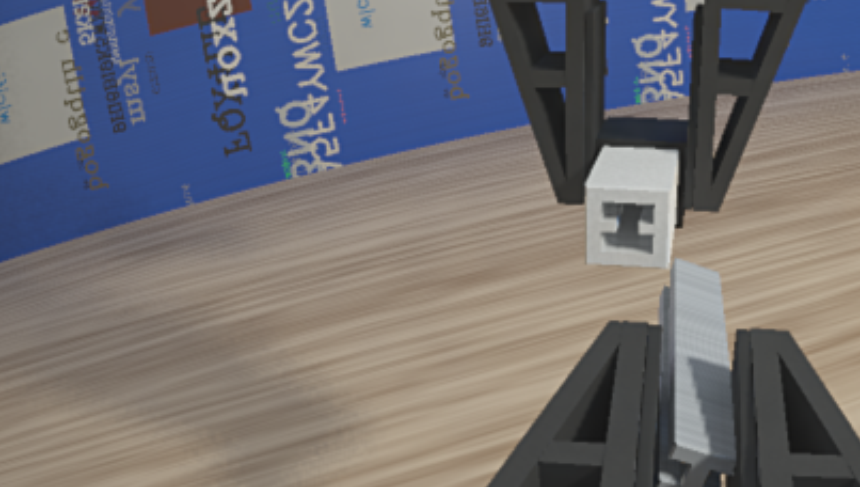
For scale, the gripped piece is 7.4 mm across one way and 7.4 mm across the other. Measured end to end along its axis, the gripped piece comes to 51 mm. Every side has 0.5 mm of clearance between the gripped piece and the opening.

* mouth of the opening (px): [627, 228]
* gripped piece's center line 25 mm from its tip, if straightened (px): [683, 358]
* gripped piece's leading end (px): [689, 284]

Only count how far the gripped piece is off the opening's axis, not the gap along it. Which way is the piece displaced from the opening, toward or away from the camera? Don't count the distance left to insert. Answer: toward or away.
away

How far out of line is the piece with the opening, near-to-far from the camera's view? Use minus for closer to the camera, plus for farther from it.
+6.6 mm

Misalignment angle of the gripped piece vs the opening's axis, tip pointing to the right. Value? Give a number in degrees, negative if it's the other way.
-3

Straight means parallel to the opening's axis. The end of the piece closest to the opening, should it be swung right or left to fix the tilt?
It should be swung right.
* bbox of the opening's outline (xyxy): [600, 201, 654, 254]
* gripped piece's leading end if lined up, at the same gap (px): [625, 234]
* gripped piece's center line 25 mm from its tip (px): [691, 360]

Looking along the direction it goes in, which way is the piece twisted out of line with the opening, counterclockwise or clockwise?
It's twisted 18° clockwise out of line.

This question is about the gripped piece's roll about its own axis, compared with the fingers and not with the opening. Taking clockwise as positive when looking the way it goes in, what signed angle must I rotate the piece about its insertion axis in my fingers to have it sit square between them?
-17°
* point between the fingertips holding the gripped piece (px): [694, 380]
